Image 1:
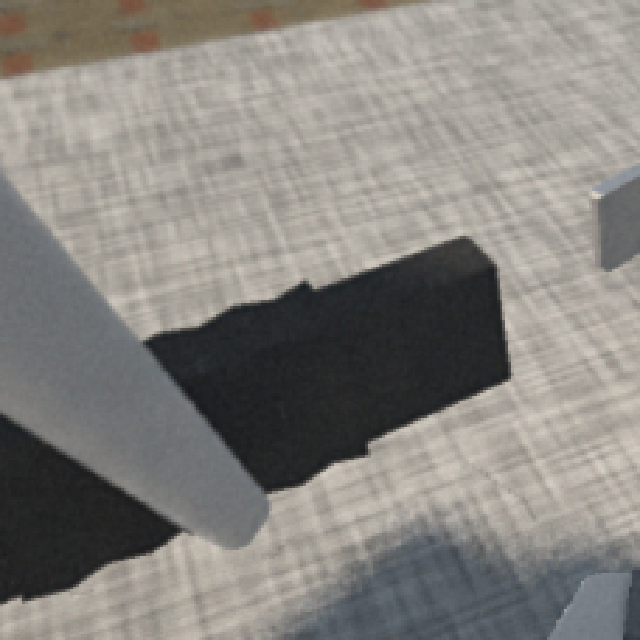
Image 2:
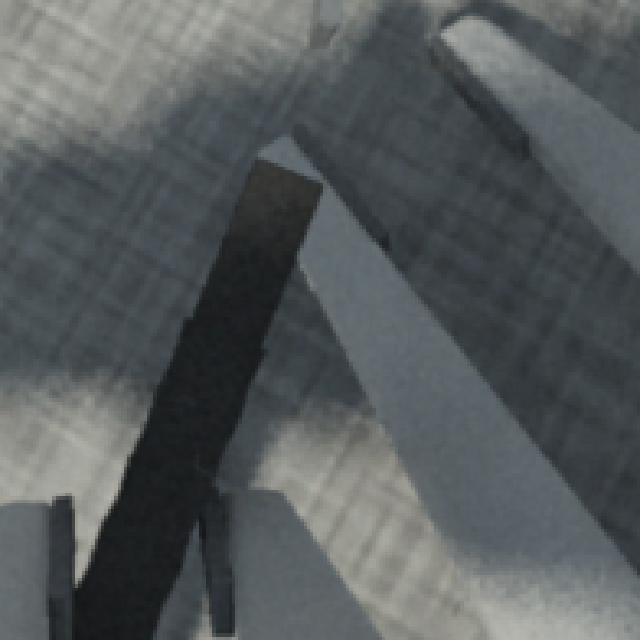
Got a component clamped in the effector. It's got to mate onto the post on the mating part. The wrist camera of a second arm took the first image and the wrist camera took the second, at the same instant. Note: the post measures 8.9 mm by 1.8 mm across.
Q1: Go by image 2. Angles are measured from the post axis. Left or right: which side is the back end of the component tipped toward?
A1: Left
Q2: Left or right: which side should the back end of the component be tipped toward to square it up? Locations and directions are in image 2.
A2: Right
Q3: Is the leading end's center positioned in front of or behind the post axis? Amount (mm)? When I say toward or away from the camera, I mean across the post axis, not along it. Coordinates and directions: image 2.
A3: 2.2 mm behind
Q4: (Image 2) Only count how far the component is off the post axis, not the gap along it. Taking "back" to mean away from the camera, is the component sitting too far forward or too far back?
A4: too far back
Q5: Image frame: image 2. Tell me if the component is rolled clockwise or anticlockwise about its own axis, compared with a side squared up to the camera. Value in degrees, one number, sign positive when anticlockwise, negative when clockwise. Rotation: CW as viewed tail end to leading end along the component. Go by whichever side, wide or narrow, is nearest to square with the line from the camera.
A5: -1
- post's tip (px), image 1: [596, 234]
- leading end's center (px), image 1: [490, 307]
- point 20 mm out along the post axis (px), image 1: [428, 331]
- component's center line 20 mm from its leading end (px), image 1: [271, 395]
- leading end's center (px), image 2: [284, 181]
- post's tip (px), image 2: [322, 38]
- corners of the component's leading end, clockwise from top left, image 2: [256, 155], [326, 184], [310, 205], [246, 179]
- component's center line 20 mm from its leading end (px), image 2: [196, 403]
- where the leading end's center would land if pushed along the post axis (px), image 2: [305, 42]
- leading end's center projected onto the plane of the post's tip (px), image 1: [588, 249]
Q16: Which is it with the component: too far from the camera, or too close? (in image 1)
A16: Too far from the camera, 2.5 mm.
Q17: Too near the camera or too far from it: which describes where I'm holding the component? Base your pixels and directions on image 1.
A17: Too far from it.
